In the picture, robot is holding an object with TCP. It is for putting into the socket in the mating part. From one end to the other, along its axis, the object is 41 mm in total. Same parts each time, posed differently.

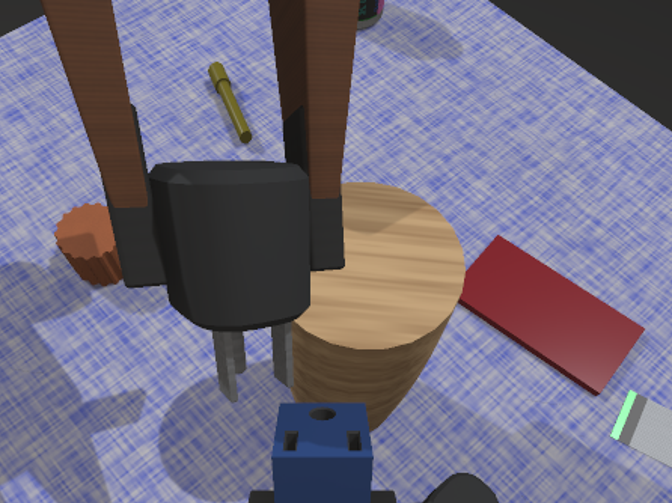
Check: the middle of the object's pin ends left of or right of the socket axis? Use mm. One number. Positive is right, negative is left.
-15.6

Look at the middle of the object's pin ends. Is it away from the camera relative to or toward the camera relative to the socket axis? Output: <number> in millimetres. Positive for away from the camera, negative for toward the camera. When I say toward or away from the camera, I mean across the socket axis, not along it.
+11.1
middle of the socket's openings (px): (322, 427)
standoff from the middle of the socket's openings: 6.2 mm

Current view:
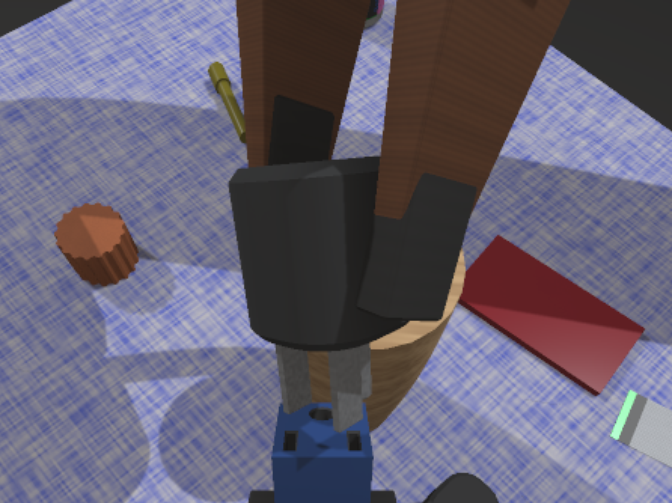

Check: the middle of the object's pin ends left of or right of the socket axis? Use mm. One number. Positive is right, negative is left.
+3.6

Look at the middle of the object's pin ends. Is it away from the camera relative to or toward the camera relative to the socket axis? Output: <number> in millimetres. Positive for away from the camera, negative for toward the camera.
-4.8
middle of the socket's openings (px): (322, 427)
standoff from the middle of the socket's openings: 7.6 mm

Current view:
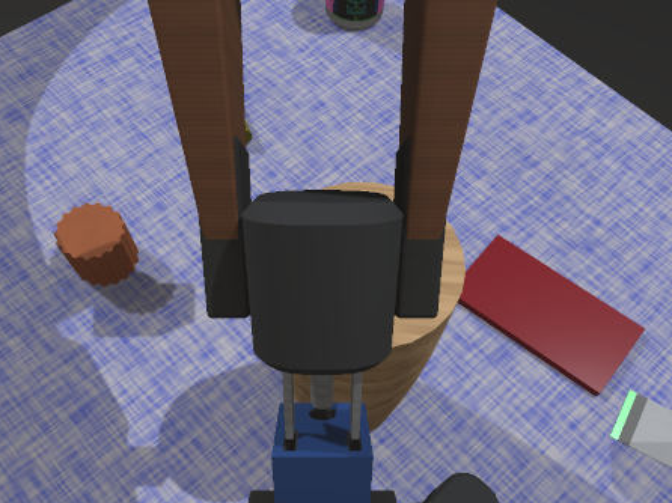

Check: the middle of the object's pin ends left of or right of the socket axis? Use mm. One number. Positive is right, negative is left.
0.0

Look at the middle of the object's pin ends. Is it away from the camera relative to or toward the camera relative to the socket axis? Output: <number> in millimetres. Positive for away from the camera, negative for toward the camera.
0.0
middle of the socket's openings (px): (322, 427)
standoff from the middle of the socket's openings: 2.0 mm

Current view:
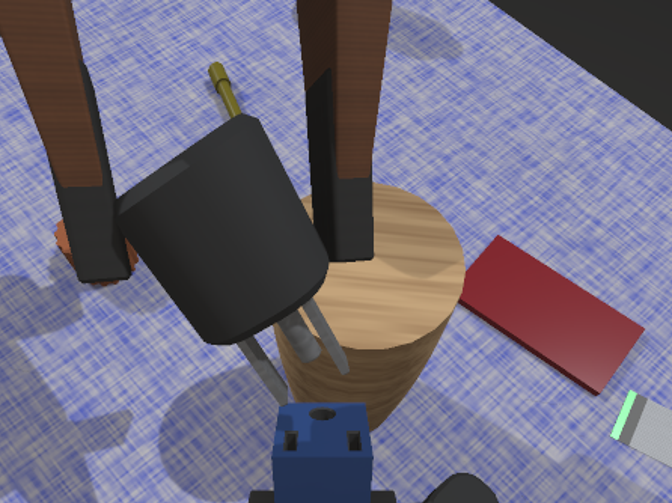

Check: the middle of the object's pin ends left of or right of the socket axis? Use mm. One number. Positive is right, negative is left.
-1.7
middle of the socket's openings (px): (322, 427)
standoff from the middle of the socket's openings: 13.0 mm

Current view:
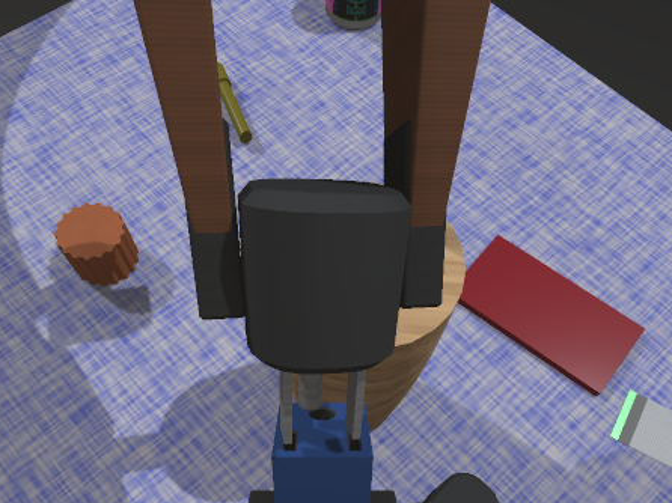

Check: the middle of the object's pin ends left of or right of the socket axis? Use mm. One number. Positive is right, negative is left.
-1.5

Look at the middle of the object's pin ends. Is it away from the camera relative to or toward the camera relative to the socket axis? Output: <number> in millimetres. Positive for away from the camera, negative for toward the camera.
-4.2
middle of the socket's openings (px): (322, 427)
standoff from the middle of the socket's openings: 4.1 mm

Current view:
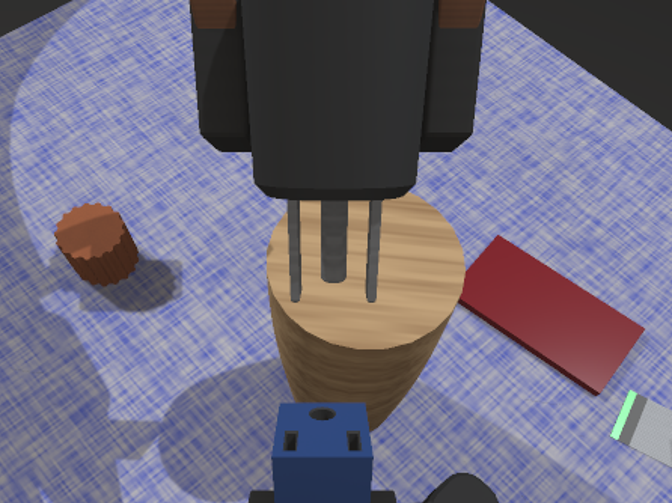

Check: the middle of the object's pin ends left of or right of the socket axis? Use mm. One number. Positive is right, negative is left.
+2.0

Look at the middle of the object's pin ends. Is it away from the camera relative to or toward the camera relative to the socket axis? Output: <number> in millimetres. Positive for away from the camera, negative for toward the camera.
+2.0
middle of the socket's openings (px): (322, 427)
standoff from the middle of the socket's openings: 27.9 mm

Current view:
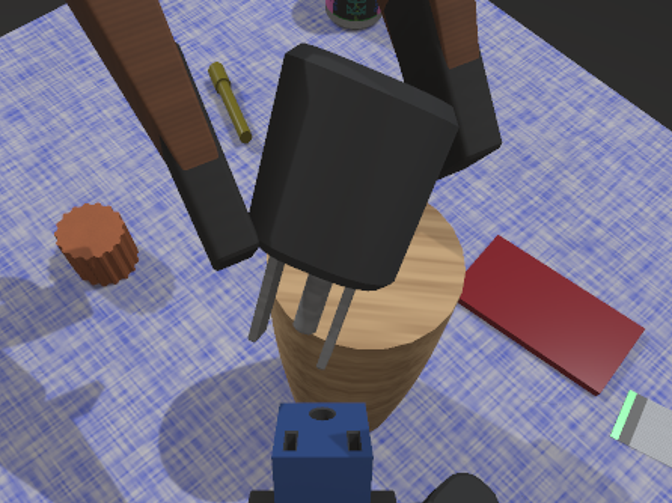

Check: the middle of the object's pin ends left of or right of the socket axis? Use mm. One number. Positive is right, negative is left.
-4.8

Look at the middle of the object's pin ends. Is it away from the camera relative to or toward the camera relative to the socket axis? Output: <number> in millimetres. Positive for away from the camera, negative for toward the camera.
-0.1
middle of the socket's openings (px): (322, 427)
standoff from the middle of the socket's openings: 19.2 mm
